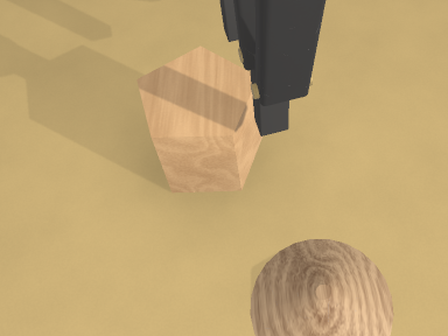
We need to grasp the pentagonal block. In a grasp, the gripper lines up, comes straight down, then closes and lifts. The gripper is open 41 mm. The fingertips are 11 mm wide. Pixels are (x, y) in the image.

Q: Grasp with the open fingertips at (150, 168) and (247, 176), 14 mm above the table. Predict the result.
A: It's held firmly, and lifts cleanly.
